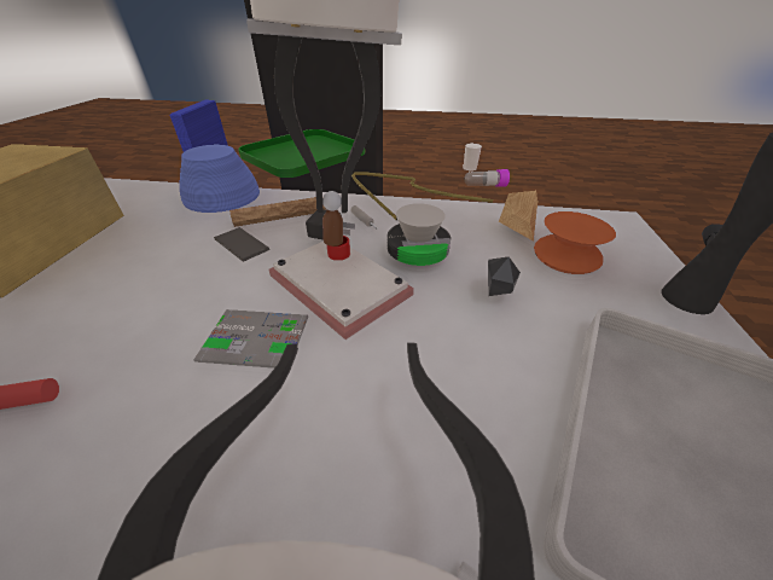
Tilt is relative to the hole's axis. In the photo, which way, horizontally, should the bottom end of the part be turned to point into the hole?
Right

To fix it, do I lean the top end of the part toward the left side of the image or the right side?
Left side

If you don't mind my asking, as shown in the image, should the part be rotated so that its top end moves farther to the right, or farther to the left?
Its top end should move 4° farther to the left.

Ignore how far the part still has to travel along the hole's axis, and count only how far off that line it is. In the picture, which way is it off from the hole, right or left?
left
